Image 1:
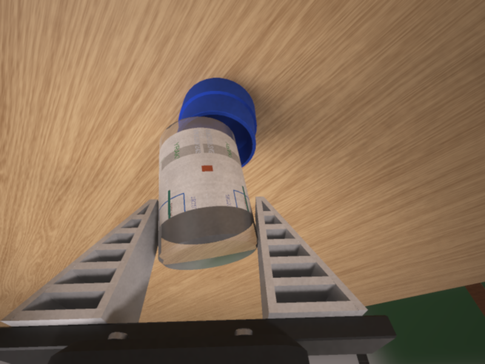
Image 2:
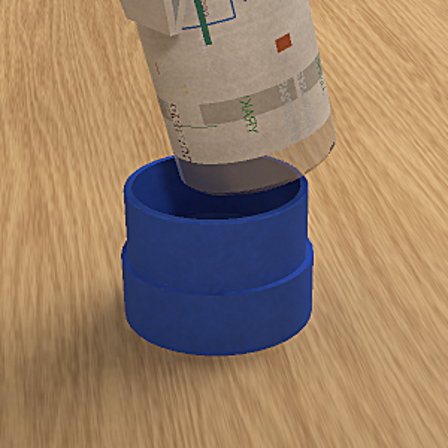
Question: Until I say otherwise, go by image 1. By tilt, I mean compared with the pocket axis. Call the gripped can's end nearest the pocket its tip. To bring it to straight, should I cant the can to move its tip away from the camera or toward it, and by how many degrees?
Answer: Tip away from the camera, 7.0°
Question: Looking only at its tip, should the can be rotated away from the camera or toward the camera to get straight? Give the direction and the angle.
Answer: Away from the camera, 7.0°
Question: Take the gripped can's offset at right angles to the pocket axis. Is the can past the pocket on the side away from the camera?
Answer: No
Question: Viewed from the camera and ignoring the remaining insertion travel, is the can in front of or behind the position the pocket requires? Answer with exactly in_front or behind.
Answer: in_front
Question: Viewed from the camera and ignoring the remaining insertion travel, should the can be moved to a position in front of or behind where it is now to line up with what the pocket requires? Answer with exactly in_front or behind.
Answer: behind
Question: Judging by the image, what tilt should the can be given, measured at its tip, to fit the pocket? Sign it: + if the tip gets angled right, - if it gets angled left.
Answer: 11.4°
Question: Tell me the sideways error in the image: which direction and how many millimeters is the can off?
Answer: Left, 11.9 mm
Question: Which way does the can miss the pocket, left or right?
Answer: left
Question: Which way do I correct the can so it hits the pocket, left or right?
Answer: right
